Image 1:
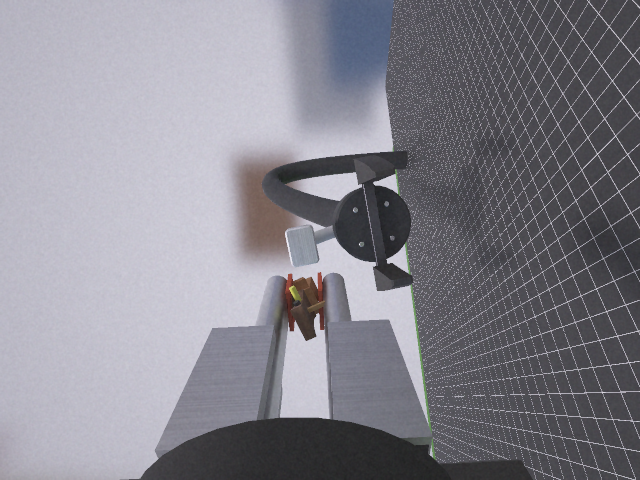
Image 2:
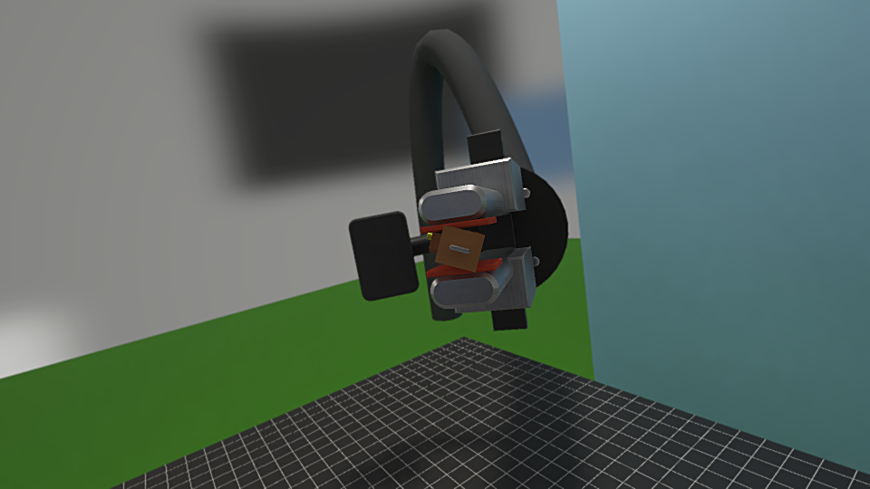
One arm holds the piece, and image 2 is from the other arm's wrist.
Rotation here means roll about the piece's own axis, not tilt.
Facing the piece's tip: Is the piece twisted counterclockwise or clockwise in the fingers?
clockwise
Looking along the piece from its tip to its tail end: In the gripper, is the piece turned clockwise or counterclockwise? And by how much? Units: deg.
22 degrees clockwise
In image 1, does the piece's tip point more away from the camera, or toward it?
away
